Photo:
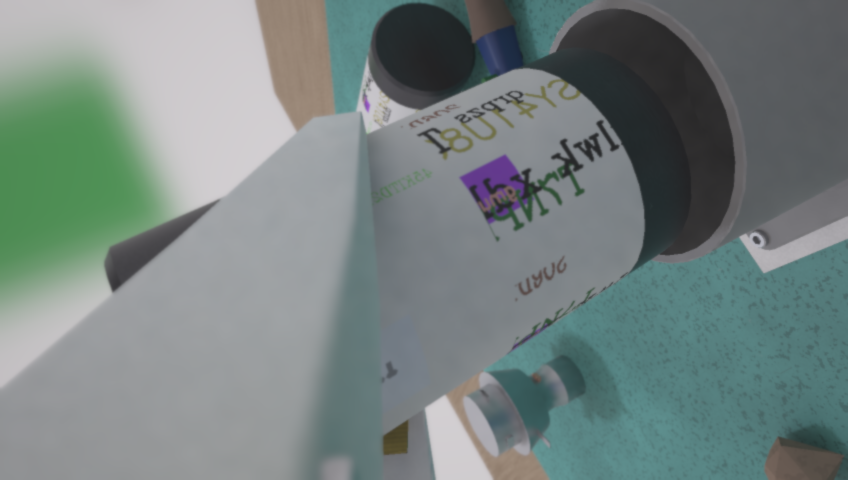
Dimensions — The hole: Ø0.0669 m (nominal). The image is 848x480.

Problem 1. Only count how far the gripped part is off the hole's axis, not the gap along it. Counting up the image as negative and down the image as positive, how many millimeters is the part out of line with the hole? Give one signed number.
+1.4 mm

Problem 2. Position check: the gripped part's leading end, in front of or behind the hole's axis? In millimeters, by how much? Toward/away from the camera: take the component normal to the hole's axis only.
4.5 mm behind

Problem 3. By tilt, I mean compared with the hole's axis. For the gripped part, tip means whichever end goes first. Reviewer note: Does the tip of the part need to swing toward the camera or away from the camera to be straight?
The tip needs to swing 4° toward the camera.

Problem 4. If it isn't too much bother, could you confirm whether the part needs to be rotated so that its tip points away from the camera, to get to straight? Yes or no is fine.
No

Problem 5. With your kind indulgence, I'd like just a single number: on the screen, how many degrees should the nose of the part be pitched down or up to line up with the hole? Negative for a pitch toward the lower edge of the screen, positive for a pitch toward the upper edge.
-4°

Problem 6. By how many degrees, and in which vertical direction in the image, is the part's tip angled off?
4° up

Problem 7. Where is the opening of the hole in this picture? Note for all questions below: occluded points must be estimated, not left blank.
[625, 139]

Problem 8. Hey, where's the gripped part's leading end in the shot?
[598, 156]

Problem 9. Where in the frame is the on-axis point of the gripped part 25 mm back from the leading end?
[528, 194]

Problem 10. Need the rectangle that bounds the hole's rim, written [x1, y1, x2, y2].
[547, 9, 734, 255]

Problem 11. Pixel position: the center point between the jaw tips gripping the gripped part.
[372, 246]

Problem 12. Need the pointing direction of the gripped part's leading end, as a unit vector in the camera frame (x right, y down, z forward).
[0.82, -0.44, 0.36]

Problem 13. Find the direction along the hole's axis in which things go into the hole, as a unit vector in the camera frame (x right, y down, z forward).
[0.87, -0.39, 0.30]

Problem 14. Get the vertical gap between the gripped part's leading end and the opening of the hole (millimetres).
6.4

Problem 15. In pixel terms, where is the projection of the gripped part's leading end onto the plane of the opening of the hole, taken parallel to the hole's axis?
[617, 148]

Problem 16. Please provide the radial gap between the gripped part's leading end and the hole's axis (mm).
4.7
